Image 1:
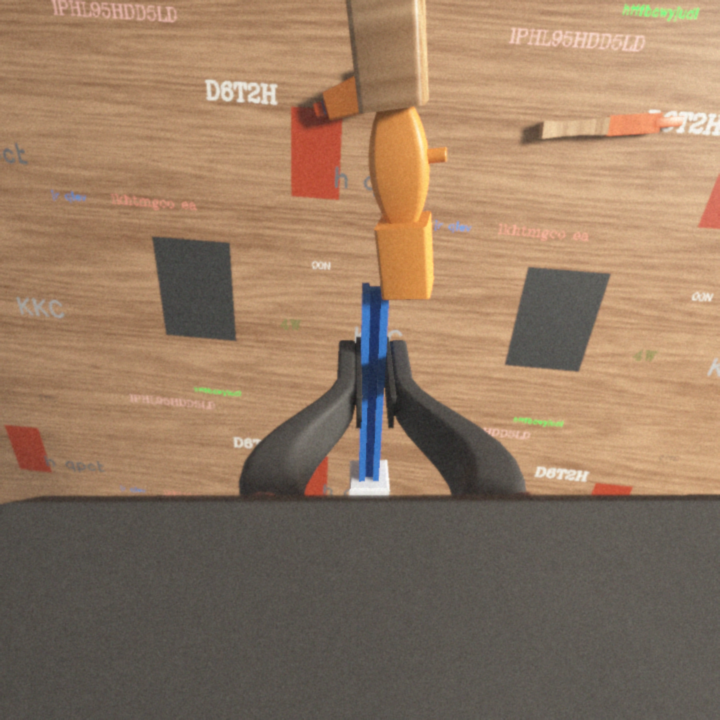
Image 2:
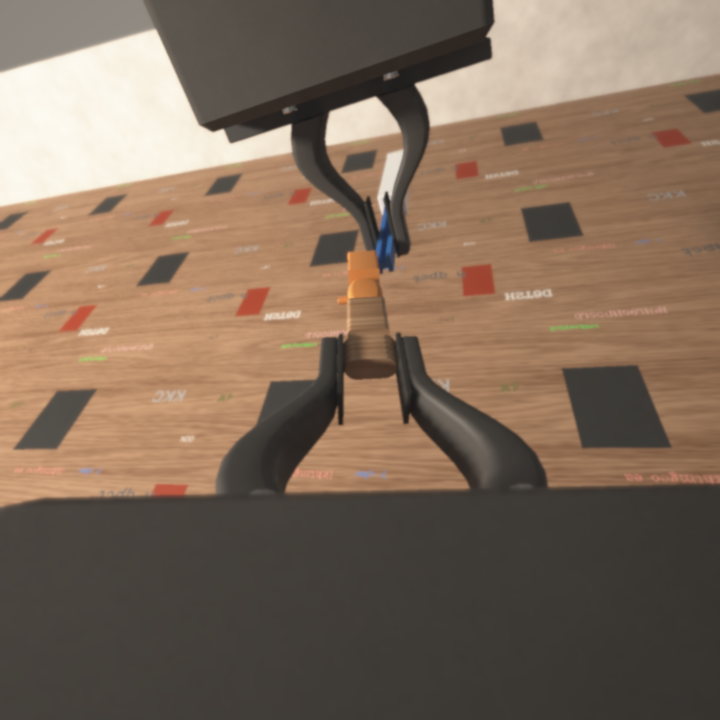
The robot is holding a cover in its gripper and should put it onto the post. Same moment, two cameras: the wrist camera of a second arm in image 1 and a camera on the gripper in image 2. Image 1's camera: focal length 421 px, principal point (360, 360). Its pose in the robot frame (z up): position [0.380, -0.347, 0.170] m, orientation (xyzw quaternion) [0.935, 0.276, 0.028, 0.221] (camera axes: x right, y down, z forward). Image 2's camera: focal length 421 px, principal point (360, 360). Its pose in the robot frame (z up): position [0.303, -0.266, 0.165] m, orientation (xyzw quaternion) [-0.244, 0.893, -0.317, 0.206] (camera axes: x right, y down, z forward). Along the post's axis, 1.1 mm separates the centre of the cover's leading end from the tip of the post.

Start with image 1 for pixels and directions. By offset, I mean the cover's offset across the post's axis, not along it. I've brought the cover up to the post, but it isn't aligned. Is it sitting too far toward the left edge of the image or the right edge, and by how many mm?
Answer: The right edge, 7.9 mm

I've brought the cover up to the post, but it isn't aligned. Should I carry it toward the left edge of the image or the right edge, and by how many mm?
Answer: The left edge, 7.9 mm

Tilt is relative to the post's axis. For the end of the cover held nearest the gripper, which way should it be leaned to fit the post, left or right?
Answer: right

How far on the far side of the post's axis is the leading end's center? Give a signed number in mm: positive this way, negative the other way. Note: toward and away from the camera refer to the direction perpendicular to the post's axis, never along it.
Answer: -2.2

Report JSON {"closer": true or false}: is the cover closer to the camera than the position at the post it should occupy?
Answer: {"closer": true}

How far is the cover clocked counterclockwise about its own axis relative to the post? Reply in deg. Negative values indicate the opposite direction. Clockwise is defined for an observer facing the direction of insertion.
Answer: -13

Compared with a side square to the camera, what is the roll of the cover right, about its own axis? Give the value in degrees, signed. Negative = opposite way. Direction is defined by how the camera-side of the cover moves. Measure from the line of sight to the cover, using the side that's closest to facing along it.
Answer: -9

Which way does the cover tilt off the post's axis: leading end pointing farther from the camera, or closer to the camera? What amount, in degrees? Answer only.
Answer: 1° farther

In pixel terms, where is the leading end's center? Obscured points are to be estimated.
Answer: (408, 289)

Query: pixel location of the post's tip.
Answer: (375, 288)

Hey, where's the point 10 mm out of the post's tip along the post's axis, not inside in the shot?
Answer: (376, 247)

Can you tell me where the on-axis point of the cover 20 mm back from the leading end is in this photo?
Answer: (401, 202)

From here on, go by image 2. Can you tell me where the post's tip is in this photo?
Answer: (383, 265)

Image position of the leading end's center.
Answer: (362, 264)

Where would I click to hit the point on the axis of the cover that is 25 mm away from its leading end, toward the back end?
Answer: (365, 294)

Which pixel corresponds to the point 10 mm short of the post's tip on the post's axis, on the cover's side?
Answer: (382, 278)

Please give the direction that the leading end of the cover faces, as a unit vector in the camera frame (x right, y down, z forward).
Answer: [-0.03, -0.60, 0.80]

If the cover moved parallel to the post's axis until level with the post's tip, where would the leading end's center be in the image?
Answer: (363, 263)

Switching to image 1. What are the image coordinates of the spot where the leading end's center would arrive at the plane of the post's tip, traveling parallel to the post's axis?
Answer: (408, 293)
